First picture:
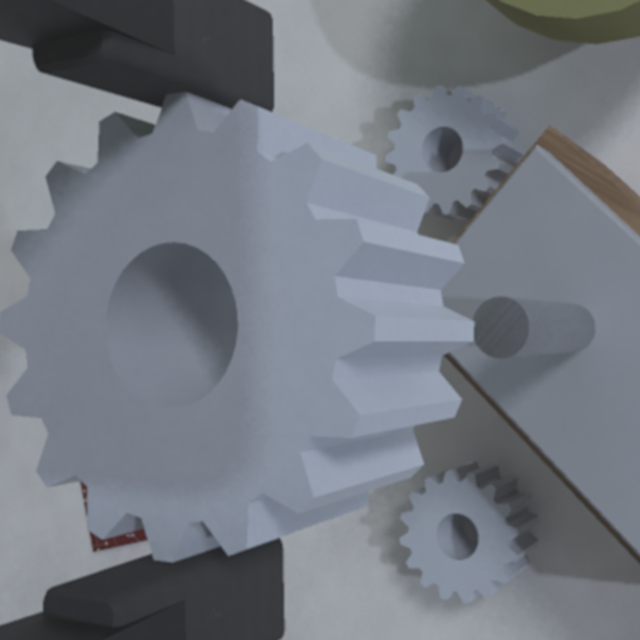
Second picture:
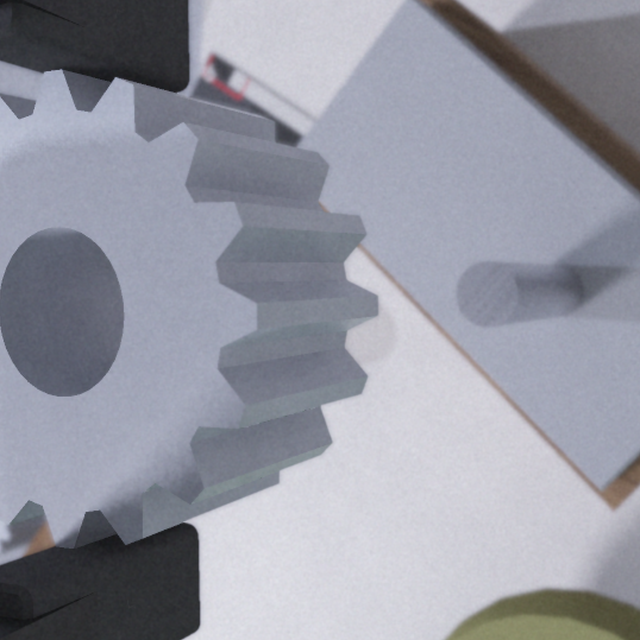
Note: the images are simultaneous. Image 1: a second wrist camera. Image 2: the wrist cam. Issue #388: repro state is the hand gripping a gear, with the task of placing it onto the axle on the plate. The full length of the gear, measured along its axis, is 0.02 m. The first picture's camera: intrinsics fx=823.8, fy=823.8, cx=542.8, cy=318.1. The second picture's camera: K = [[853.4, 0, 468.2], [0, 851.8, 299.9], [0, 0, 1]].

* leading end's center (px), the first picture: [302, 328]
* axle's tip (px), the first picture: [500, 327]
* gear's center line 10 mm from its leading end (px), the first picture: [243, 327]
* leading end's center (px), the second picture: [208, 303]
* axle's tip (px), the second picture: [486, 294]
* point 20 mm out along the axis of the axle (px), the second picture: [442, 296]
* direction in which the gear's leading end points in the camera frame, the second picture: [0.39, -0.04, 0.92]
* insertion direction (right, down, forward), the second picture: [0.38, -0.02, 0.92]
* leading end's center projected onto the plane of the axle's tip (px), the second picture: [460, 292]
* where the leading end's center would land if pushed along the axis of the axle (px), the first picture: [524, 329]
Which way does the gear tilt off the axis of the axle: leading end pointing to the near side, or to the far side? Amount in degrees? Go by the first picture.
0 deg
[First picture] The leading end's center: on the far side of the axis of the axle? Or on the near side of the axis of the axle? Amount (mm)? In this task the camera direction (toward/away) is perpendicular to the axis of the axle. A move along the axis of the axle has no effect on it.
5 mm to the near side
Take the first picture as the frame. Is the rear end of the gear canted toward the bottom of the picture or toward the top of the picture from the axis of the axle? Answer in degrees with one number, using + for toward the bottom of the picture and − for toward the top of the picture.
-1
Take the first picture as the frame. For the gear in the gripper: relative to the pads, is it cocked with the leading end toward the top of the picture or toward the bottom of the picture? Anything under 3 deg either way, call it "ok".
ok
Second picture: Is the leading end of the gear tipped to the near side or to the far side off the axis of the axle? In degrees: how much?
0 deg
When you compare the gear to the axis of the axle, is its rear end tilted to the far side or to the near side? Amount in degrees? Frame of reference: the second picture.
0 deg
